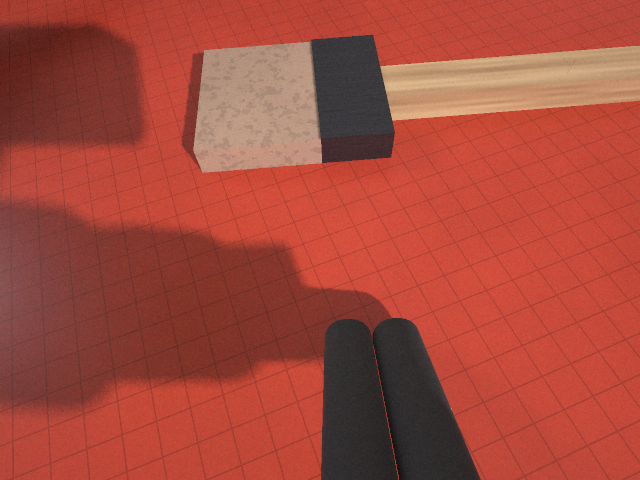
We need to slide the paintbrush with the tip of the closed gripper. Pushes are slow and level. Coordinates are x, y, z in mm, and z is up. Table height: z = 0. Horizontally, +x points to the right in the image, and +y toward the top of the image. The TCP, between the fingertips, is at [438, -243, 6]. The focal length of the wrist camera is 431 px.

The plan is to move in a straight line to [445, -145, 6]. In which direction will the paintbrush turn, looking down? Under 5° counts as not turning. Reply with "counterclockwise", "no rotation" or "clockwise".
no rotation

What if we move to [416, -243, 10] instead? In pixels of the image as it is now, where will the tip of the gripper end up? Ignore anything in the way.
[288, 331]
